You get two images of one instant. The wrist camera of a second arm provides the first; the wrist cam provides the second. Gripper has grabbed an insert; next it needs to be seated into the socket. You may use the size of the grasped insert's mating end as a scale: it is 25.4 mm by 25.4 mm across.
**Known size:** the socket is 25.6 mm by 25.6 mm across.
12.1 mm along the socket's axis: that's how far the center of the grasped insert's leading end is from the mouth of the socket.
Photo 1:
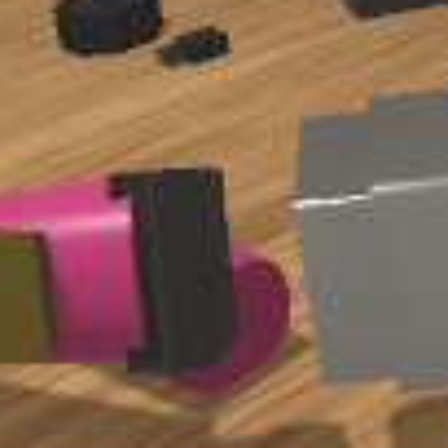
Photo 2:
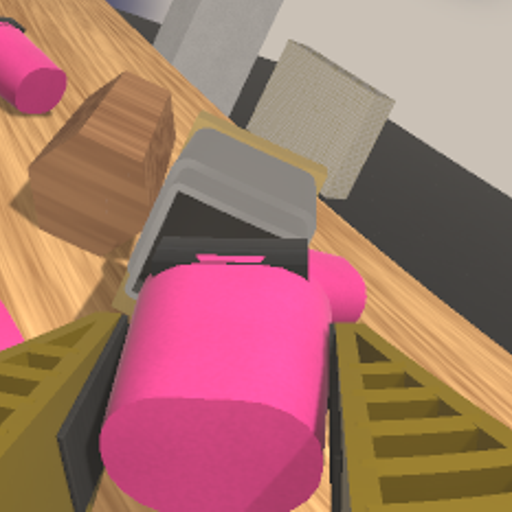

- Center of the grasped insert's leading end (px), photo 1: (220, 259)
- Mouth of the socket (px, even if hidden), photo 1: (311, 248)
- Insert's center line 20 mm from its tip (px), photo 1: (80, 270)
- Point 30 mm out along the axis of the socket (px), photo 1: (106, 268)
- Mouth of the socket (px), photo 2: (212, 269)
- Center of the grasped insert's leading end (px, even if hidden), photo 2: (237, 297)
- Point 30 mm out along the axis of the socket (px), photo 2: (186, 347)
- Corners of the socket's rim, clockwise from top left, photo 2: (177, 190), (298, 244), (245, 341), (131, 290)
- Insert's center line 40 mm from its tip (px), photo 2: (215, 431)
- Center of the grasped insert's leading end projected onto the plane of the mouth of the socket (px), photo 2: (244, 269)
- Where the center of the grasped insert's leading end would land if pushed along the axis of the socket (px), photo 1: (307, 250)
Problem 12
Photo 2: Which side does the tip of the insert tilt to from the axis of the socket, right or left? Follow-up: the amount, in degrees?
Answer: Left, 1°
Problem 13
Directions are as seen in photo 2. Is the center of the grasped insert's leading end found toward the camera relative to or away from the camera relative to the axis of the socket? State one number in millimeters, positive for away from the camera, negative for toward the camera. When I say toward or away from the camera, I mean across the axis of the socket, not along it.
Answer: -1.9
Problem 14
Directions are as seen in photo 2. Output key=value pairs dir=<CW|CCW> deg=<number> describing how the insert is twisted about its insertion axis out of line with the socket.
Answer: dir=CCW deg=25
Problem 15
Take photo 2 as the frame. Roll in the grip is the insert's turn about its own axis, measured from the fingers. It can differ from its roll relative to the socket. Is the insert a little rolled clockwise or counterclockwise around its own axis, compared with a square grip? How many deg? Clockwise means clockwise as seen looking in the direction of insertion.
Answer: 0°
